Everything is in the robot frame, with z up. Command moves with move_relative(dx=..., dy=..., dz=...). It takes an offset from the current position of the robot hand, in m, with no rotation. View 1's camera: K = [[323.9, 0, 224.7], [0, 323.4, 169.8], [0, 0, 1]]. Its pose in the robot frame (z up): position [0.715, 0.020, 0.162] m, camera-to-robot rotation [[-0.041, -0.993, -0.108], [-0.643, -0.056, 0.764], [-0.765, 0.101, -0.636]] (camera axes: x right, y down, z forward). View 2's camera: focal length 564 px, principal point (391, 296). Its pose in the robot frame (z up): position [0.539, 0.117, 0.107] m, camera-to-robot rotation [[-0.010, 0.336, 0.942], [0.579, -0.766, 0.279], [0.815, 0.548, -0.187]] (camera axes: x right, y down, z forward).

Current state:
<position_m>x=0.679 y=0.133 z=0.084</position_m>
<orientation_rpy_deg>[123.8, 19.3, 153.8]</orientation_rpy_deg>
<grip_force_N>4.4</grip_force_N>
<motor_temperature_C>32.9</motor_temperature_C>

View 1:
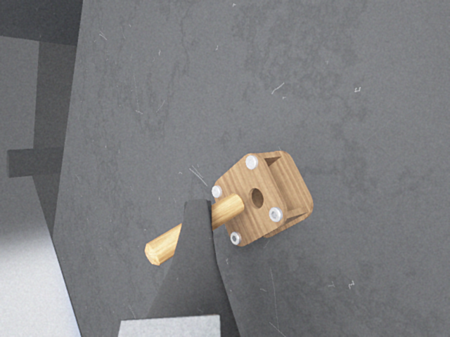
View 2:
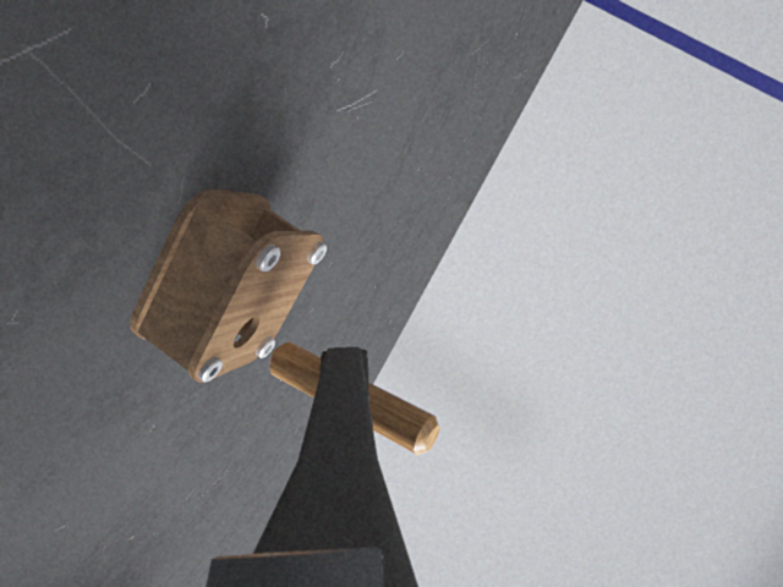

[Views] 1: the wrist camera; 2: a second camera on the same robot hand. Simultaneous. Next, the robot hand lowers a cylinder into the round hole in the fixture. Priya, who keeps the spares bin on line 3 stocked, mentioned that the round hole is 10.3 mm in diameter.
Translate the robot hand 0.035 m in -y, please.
move_relative(dx=0.000, dy=-0.035, dz=0.000)
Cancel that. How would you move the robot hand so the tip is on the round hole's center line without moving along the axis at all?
move_relative(dx=-0.001, dy=0.000, dz=0.000)
